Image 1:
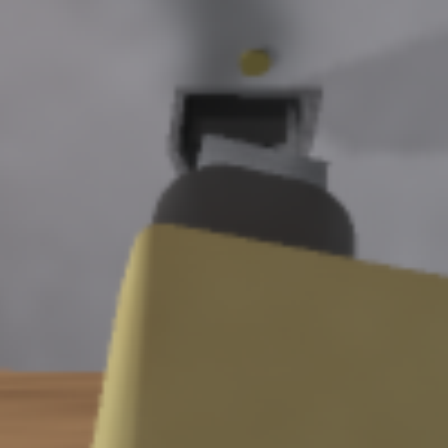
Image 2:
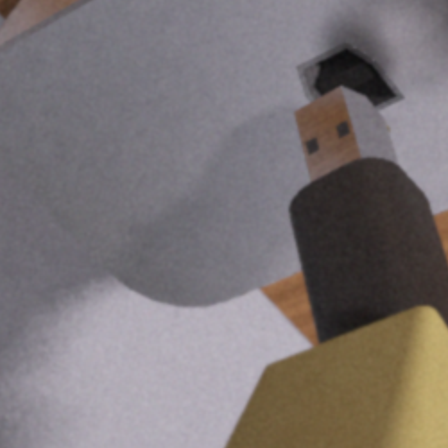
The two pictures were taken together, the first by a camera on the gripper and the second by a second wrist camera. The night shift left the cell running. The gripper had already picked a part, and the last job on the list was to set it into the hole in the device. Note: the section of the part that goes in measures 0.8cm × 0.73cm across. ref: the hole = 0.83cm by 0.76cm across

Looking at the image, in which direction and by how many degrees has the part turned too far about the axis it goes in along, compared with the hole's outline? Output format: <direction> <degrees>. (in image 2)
clockwise 7
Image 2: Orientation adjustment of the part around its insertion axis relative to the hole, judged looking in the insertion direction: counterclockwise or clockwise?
counterclockwise
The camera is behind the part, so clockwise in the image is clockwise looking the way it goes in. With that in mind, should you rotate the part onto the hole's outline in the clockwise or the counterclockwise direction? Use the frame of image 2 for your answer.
Rotate it in the counterclockwise direction.
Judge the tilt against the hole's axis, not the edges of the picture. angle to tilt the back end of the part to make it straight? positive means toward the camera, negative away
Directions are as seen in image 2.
+3°
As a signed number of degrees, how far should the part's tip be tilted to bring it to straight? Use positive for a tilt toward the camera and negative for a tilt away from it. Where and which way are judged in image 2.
-3°
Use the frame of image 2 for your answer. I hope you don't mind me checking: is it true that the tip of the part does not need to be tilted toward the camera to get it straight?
Yes
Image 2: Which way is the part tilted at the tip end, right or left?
Left
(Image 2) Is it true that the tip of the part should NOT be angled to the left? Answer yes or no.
yes
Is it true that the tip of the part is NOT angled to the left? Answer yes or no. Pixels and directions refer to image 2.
no
